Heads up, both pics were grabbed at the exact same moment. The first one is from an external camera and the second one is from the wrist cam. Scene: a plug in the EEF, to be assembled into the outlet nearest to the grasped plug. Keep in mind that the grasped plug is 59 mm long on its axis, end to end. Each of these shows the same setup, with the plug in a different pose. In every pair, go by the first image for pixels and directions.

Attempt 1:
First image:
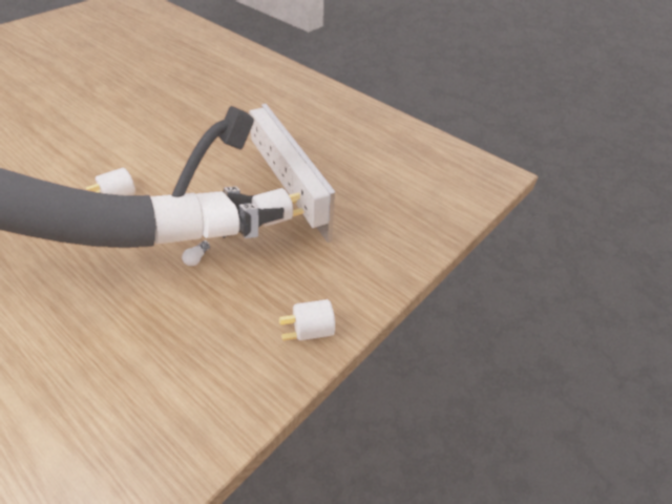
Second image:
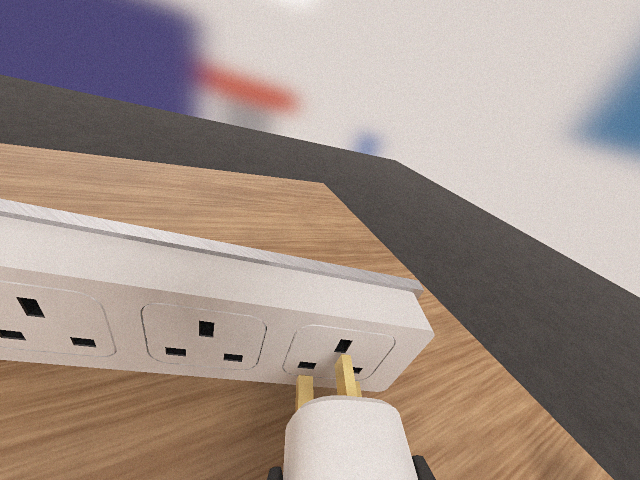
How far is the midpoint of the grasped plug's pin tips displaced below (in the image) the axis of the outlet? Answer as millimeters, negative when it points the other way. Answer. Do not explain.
2.3
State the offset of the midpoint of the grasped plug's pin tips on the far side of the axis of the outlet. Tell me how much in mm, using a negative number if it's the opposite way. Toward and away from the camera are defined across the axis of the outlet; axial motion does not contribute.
2.2
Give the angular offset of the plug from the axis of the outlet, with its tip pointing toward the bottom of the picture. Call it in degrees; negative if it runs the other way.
0
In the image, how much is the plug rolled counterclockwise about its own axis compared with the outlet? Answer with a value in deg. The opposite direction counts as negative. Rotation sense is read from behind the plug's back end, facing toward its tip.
-2

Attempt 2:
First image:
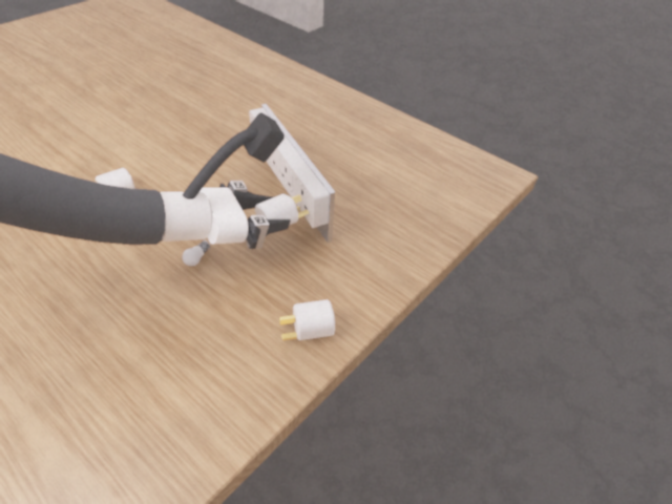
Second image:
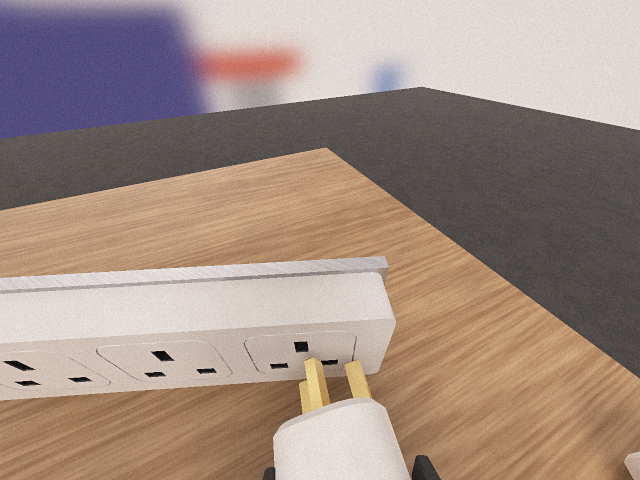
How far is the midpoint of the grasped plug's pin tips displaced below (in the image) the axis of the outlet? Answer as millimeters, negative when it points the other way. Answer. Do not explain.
6.8
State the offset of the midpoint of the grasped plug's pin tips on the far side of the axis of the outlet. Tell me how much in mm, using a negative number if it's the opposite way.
-3.4
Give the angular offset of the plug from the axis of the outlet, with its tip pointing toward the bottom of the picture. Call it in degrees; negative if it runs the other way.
-6
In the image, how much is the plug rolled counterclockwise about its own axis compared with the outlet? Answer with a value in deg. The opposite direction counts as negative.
23
